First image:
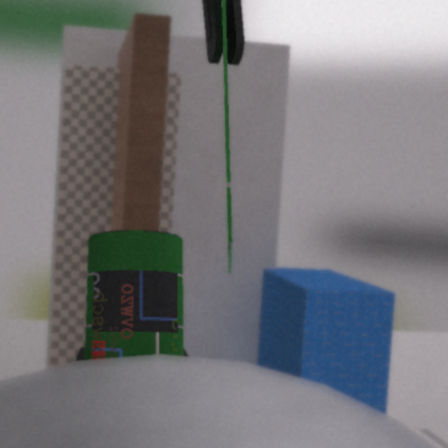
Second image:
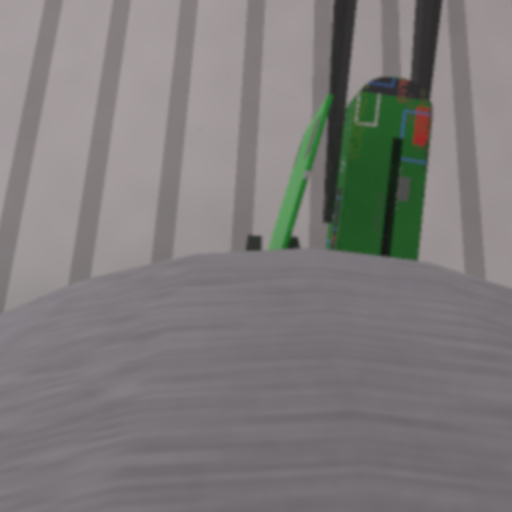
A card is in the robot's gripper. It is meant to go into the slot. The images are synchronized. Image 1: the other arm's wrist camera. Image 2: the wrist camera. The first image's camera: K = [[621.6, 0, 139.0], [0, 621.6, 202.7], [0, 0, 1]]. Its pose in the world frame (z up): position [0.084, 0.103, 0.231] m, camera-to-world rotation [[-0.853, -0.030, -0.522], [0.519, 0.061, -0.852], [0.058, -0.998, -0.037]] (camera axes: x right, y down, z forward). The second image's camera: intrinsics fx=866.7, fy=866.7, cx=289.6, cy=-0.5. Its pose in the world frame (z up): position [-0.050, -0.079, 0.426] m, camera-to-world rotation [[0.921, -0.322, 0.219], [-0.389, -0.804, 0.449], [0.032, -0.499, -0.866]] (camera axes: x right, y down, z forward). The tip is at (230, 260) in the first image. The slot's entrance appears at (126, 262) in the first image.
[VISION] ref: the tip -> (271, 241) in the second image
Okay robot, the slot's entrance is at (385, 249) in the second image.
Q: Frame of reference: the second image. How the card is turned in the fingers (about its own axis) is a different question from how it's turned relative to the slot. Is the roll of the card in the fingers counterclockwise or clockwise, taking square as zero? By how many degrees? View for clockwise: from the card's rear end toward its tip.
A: clockwise, 15°
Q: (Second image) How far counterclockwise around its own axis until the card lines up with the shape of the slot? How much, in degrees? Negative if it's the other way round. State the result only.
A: 9
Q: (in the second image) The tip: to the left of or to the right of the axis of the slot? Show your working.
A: Tip at (271, 241), slot at (385, 249)
Gap along the axis ≈ 1.3 mm
Pushed straight in, it lands at (271, 241)
Its miss has a component of 113.9 px left
Scale that way ≈ 4.0 px/mm
Offset = 113.9 / 4.0 = 28.5 mm
Answer: left
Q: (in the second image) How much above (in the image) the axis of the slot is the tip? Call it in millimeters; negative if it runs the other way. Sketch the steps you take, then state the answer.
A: Tip at (271, 241), slot at (385, 249)
Gap along the axis ≈ 1.3 mm
Pushed straight in, it lands at (271, 241)
Its miss has a component of 8.0 px toward the top of the picture
Scale that way ≈ 4.16 px/mm
Offset = 8.0 / 4.16 = 1.9 mm
Answer: 1.9
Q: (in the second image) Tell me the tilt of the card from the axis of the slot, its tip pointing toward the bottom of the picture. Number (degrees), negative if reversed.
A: 0
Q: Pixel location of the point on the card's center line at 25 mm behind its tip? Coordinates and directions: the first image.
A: (227, 173)
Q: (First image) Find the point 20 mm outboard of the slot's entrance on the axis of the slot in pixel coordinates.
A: (127, 191)
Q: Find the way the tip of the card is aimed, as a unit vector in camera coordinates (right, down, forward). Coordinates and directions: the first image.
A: [-0.01, 0.97, -0.25]
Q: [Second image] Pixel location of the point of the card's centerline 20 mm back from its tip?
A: (273, 245)
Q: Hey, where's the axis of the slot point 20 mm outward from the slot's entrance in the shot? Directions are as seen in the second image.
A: (398, 253)
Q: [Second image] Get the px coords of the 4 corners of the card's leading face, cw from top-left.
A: (300, 141), (304, 142), (241, 347), (237, 346)
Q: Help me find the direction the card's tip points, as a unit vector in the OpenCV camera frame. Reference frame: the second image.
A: [-0.03, 0.23, 0.97]
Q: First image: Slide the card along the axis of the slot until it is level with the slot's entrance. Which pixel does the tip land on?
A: (230, 265)
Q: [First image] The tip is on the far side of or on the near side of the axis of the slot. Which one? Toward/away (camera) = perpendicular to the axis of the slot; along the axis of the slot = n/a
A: far side
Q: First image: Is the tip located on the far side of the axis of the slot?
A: yes
